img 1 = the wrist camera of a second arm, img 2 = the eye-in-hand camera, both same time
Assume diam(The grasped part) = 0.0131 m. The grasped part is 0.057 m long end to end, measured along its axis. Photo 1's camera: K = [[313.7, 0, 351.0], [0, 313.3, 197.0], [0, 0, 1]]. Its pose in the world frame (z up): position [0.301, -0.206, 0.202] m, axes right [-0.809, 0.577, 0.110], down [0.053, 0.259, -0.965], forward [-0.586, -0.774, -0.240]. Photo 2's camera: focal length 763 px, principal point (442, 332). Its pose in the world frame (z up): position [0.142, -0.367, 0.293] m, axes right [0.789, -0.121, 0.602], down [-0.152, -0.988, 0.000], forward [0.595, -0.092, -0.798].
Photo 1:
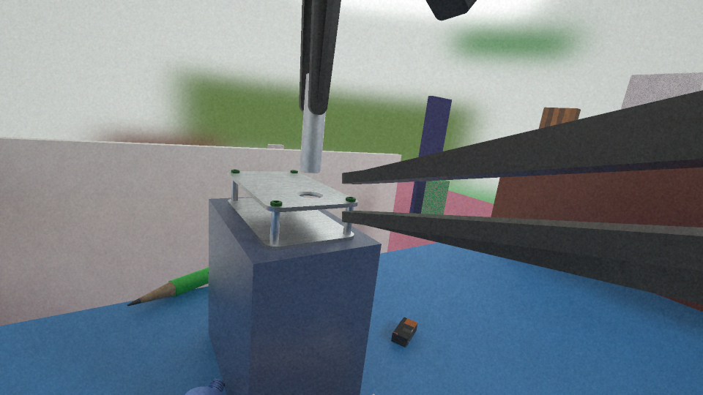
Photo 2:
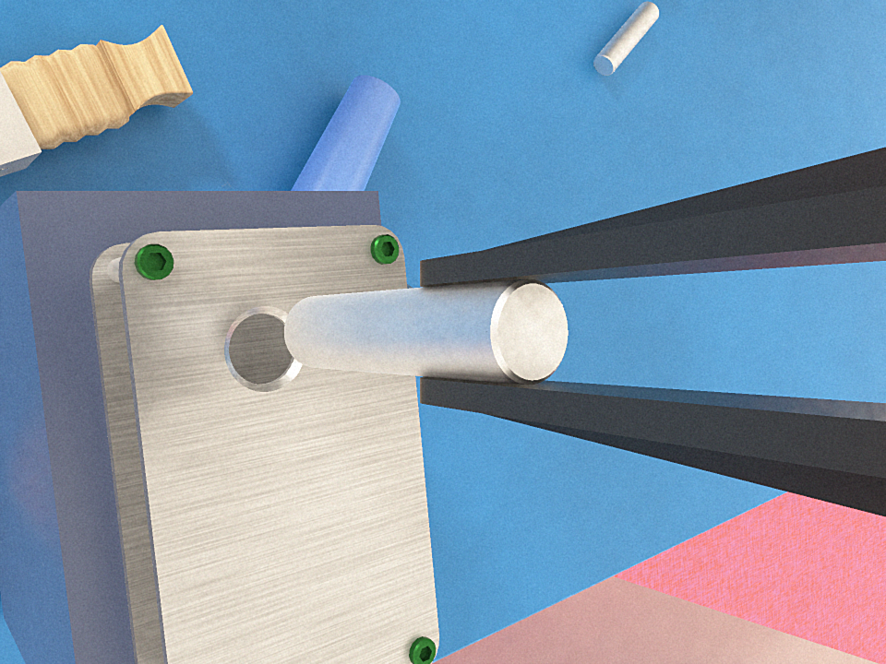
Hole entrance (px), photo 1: (310, 194)
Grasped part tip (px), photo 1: (309, 171)
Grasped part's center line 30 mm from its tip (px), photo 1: (313, 122)
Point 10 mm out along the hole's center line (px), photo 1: (311, 179)
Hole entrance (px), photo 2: (265, 349)
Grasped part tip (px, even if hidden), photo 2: (315, 331)
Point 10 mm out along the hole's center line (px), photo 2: (288, 350)
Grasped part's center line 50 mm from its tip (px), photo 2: (495, 331)
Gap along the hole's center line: 16 mm
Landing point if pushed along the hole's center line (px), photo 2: (278, 331)
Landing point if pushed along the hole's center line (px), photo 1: (307, 196)
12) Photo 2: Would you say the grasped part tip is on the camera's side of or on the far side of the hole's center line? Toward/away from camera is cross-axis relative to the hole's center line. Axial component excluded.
Far side
